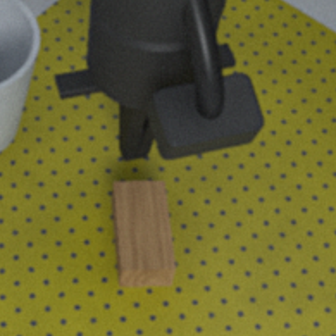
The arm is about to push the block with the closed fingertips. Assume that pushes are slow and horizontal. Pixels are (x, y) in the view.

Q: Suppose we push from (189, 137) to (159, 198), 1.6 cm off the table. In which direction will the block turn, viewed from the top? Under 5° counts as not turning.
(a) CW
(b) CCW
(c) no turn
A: c
